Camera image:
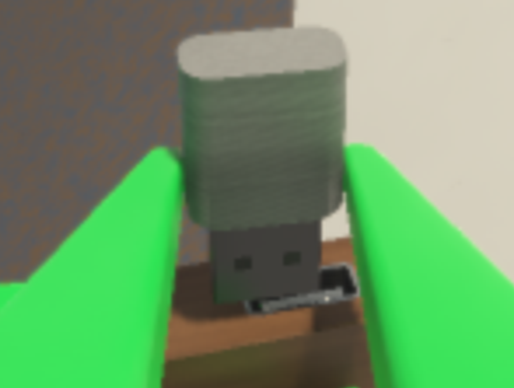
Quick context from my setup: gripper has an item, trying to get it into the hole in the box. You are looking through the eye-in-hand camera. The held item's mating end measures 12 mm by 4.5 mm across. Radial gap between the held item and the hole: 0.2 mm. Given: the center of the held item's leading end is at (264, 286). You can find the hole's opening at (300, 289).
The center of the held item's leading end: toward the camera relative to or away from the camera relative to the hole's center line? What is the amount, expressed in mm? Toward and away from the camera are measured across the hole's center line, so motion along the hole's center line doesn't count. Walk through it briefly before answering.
Tip at (264, 286), hole at (300, 289)
Gap along the axis ≈ 2.6 mm
Pushed straight in, it lands at (265, 302)
Its miss has a component of 11.7 px toward the camera
Scale that way ≈ 6.11 px/mm
Offset = 11.7 / 6.11 = 1.9 mm
Final answer: toward, 1.9 mm
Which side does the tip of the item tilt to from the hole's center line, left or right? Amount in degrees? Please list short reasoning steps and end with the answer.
Tip at (264, 286)
30 mm back along its center line: (262, 59)
If it were straight, that would be at (252, 64)
The difference has a component of 10.1 px right
At about 10.25 px/mm, that's 10.1 / 10.25 = 1.0 mm
Its rear end leans asin(1.0 / 30) = 2° that way, so its tip points left
Final answer: left, 2 degrees
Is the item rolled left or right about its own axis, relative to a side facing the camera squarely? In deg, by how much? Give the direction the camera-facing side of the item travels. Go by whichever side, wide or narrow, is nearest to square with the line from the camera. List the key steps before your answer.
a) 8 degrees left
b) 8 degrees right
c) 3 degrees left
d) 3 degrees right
Across its tip, its midline runs from (211, 292) to (316, 280)
Square to the camera, that would run from (211, 286) to (317, 285)
So it's rolled about 8° right
Final answer: b
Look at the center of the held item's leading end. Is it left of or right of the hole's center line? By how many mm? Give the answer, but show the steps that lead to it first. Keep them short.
Tip at (264, 286), hole at (300, 289)
Gap along the axis ≈ 2.6 mm
Pushed straight in, it lands at (265, 302)
Its miss has a component of 35.9 px left
Scale that way ≈ 8.69 px/mm
Offset = 35.9 / 8.69 = 4.1 mm
Final answer: left, 4.1 mm
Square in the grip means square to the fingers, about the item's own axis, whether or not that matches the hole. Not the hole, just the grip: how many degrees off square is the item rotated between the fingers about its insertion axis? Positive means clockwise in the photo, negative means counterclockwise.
-8°
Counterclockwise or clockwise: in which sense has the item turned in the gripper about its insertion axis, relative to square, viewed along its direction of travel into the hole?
Counterclockwise
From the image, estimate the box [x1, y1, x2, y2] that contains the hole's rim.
[243, 265, 358, 314]
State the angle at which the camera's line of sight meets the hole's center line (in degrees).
46 degrees
